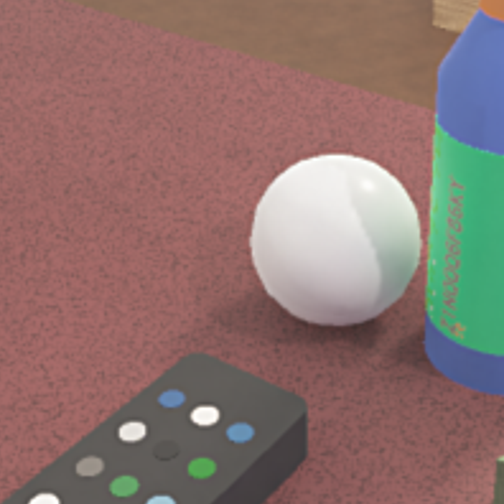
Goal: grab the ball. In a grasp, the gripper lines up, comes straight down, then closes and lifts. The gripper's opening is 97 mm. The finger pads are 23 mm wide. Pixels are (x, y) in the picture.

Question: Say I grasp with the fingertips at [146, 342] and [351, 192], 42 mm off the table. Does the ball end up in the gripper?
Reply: No.
